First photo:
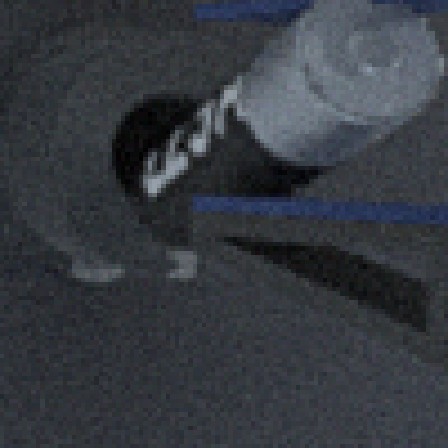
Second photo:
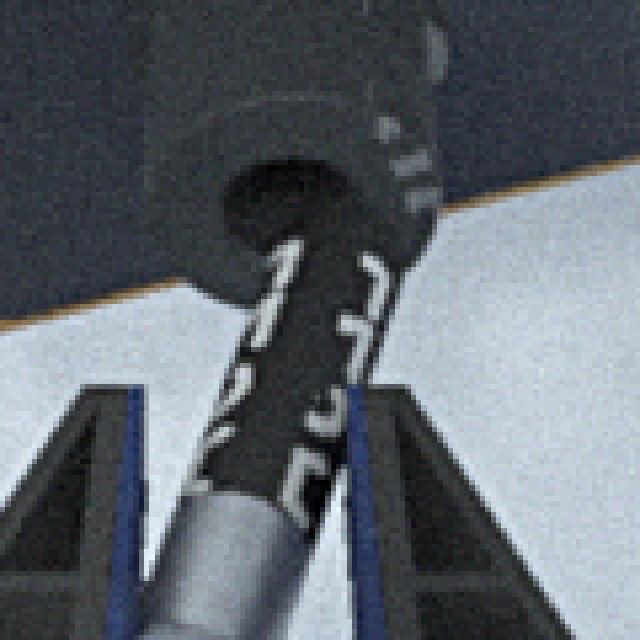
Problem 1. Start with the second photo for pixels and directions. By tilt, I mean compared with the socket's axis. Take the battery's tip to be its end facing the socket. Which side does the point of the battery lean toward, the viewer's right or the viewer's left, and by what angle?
The viewer's right, 15°
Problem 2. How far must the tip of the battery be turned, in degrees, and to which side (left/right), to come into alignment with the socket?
15 degrees, left
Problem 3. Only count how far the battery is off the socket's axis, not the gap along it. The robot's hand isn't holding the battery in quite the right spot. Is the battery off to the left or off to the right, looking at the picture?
It's off to the right.
